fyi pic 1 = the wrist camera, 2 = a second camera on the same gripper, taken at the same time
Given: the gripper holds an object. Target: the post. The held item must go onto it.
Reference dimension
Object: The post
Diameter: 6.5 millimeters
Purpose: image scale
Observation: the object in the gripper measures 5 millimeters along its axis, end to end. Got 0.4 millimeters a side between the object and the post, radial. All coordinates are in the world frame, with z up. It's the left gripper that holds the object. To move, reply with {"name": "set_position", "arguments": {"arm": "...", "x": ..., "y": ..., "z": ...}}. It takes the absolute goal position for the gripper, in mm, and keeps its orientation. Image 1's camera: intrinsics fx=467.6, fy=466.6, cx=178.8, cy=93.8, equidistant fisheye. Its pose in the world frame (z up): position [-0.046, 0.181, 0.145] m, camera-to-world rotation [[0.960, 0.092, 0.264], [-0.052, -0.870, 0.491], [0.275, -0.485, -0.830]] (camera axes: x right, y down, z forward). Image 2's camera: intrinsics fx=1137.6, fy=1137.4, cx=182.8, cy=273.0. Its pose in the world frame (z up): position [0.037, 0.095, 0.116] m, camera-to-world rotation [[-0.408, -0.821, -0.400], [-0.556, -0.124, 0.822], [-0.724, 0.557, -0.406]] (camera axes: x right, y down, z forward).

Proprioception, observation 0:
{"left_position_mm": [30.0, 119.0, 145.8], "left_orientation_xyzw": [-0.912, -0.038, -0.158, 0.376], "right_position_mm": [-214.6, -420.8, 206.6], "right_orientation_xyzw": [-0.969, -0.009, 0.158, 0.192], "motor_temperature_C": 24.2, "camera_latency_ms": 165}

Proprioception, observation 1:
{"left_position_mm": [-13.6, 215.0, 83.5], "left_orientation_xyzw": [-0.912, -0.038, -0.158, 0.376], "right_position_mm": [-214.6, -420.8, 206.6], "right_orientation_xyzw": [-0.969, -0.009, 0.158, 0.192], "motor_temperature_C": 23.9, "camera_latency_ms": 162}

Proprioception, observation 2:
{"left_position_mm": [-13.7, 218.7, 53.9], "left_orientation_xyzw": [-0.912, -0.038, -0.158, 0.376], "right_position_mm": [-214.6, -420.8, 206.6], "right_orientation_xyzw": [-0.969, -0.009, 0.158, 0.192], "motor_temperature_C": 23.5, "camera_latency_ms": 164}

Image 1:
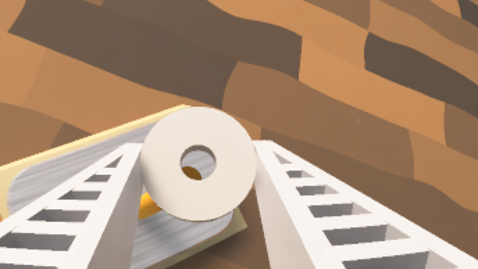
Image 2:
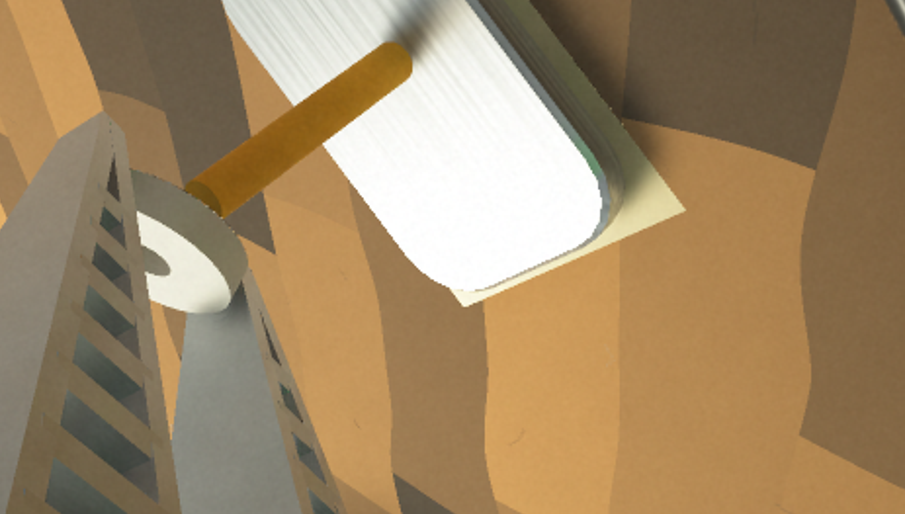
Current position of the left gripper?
[-13.7, 218.7, 53.9]
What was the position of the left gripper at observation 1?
[-13.6, 215.0, 83.5]
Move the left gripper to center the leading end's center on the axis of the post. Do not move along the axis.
{"name": "set_position", "arguments": {"arm": "left", "x": -13.7, "y": 217.2, "z": 53.7}}
